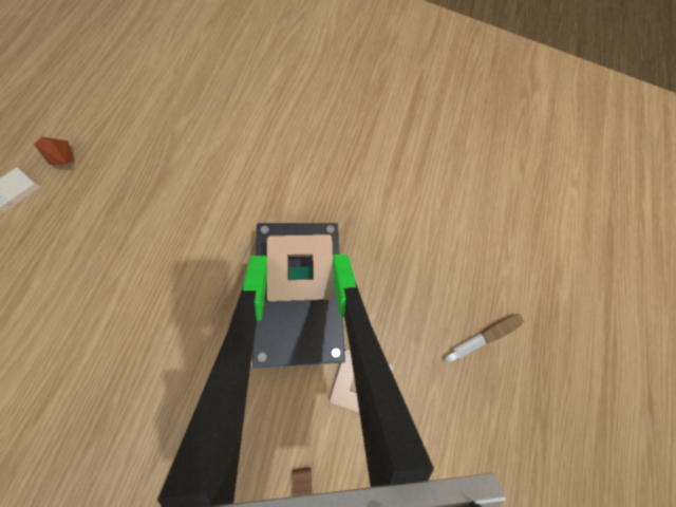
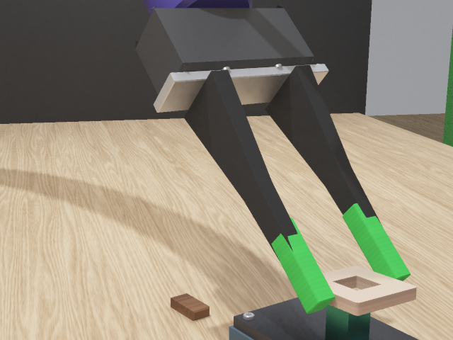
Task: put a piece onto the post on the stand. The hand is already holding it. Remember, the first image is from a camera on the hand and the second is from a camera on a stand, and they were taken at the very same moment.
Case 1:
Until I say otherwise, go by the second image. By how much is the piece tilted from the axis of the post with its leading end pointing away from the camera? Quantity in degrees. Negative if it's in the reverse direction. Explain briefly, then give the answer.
Leading end at (356, 295)
10 mm back along its center line: (357, 274)
If it were straight, that would be at (357, 274)
The difference has a component of 0.6 px further from the camera
At about 0.8 px/mm, that's 0.6 / 0.8 = 0.7 mm
Its top leans asin(0.7 / 10) = 4° that way, so its leading end points nearer to the camera
Answer: -4

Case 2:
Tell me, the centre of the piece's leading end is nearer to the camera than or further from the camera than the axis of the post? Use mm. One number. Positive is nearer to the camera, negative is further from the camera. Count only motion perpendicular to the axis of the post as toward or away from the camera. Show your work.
Leading end at (356, 295), post at (348, 304)
Gap along the axis ≈ 6.3 mm
Pushed straight on, it lands at (355, 308)
Its miss has a component of 3.2 px nearer to the camera
Scale that way ≈ 0.88 px/mm
Offset = 3.2 / 0.88 = 3.6 mm
Answer: 3.6
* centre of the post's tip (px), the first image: (300, 278)
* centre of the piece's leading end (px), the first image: (300, 268)
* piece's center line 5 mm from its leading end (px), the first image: (300, 267)
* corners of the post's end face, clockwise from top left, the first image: (288, 267), (311, 266), (311, 289), (288, 289)
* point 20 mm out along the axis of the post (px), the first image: (300, 271)
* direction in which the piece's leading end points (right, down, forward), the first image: [-0.08, 0.21, 0.97]
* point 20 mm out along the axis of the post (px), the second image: (351, 263)
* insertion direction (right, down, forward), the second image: [-0.01, 0.97, 0.24]
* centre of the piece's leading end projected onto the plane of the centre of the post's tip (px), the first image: (300, 270)

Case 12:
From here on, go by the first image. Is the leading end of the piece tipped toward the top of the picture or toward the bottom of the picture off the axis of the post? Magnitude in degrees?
up, 3 degrees
